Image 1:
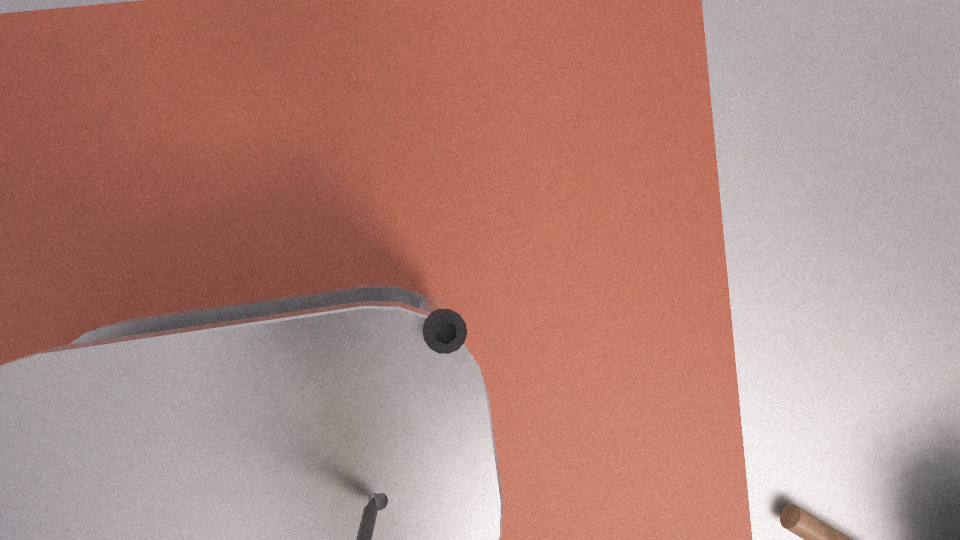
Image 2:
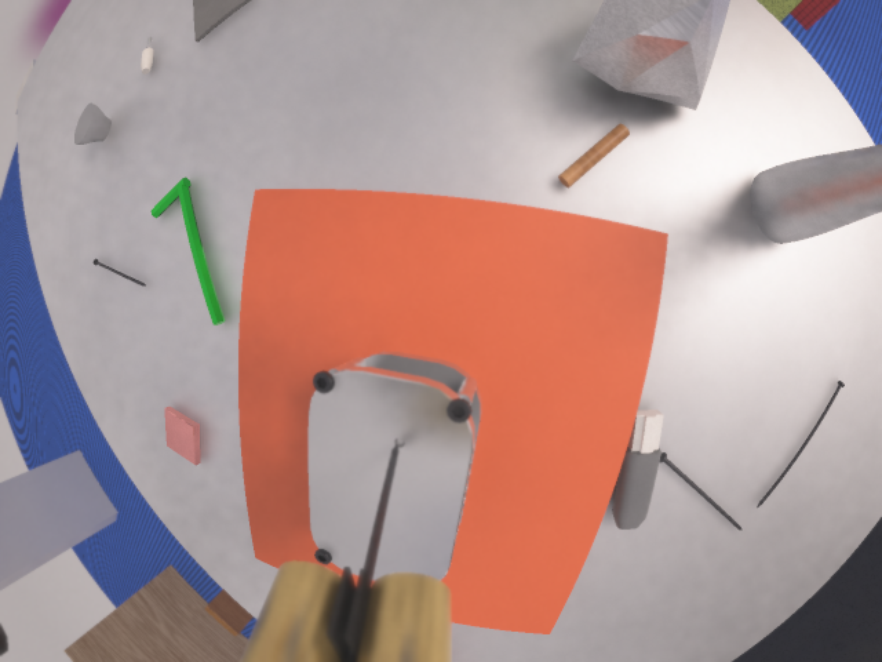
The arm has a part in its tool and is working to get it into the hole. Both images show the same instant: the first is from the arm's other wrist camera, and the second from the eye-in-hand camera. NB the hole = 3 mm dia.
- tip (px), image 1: x=373, y=498
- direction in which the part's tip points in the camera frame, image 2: [0.00, -0.27, 0.96]
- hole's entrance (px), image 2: x=399, y=442
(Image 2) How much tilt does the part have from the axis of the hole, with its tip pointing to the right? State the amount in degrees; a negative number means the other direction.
-9
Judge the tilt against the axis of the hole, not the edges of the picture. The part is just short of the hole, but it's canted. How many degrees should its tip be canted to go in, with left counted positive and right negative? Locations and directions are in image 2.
-9°
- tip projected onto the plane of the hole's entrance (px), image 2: x=397, y=444
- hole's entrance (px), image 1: x=378, y=501
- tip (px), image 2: x=396, y=444
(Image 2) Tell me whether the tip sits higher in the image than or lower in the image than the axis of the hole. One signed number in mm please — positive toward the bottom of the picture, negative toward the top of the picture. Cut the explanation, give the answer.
1
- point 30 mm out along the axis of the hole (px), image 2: x=361, y=495
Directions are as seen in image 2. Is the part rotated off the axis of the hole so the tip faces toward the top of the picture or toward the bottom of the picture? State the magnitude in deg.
10 deg up
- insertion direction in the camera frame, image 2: [0.15, -0.10, 0.98]
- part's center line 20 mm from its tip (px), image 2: x=386, y=489
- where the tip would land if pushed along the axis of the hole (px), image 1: x=373, y=497
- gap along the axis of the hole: 0 mm
